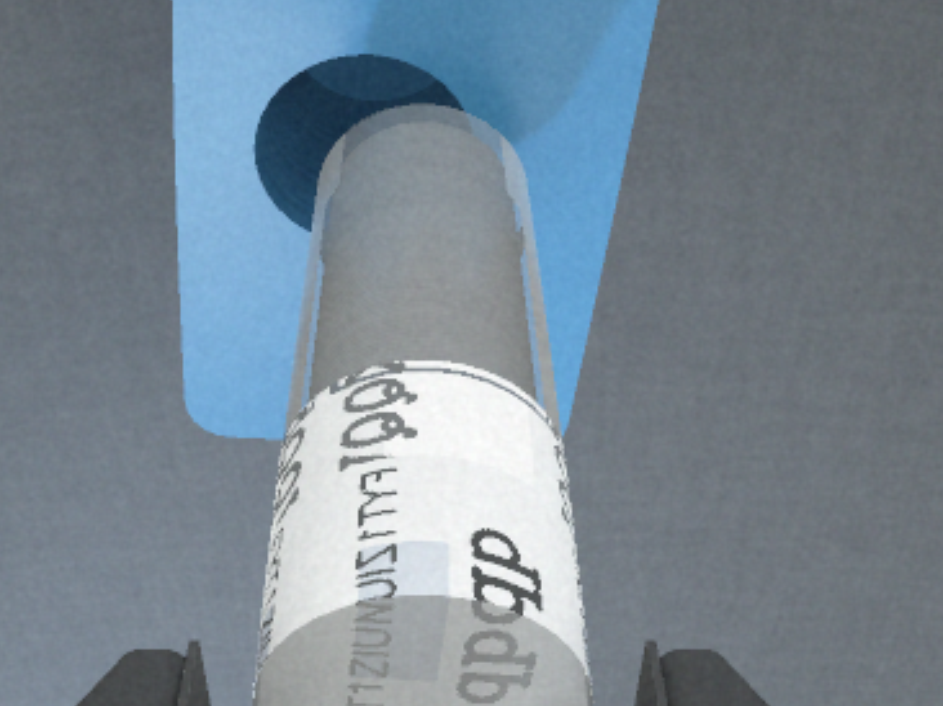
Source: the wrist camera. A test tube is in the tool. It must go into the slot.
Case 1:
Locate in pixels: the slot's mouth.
(364, 153)
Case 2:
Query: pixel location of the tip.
(422, 193)
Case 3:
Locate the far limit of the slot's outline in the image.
(361, 244)
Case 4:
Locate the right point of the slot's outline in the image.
(474, 158)
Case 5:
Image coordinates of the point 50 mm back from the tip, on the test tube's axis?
(422, 525)
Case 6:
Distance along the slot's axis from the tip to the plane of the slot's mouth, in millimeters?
6.2 mm
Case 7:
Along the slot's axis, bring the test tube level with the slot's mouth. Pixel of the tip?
(422, 166)
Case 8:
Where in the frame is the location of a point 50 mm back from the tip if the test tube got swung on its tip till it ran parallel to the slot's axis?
(422, 525)
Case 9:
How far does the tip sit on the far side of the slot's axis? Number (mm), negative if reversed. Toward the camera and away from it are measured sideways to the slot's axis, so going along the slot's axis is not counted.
+1.3
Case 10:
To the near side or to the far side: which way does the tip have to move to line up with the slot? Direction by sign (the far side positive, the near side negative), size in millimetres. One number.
-1.3
